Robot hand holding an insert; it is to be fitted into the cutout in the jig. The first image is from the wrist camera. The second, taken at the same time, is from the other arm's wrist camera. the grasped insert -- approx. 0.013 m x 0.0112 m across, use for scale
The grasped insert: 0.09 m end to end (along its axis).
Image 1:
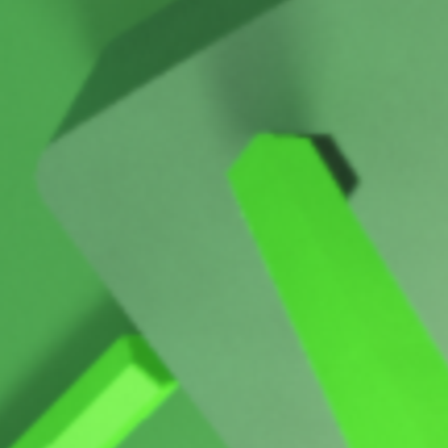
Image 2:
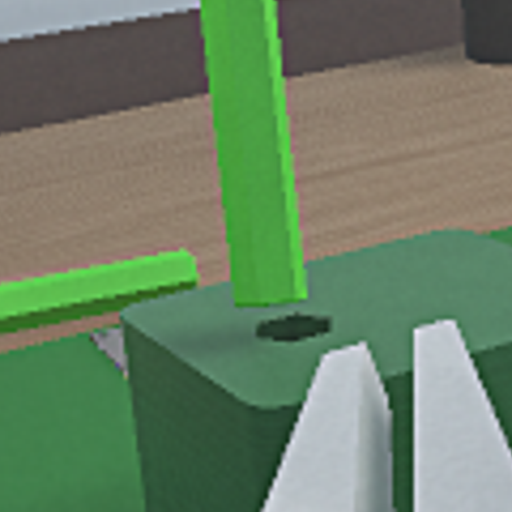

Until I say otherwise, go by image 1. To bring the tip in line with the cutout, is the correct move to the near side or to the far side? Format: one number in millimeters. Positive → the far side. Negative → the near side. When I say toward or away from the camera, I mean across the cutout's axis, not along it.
2.3
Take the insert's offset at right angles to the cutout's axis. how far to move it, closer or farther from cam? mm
farther, 2.3 mm
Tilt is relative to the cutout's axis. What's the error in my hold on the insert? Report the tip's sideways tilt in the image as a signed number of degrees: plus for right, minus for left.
-14.8°
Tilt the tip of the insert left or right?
Right
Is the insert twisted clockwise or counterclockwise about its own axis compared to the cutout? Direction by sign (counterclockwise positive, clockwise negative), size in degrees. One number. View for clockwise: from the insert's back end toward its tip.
-12.1
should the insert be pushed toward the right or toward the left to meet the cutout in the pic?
toward the right
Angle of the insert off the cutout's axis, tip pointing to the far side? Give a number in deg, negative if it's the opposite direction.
5.9
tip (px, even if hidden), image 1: (274, 176)
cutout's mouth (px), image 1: (302, 181)
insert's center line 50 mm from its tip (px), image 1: (366, 349)
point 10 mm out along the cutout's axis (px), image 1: (296, 213)
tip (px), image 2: (271, 304)
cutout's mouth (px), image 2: (292, 326)
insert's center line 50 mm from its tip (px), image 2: (238, 14)
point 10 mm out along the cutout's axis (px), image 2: (287, 272)
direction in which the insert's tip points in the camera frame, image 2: [0.11, 0.99, 0.06]
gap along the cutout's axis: 5.5 mm
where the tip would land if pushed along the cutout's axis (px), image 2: (274, 333)
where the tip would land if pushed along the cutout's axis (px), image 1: (278, 159)
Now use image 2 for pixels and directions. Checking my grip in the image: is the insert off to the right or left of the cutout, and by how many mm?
Left, 3.4 mm
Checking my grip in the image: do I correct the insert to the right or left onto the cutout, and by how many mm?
Right, 3.4 mm
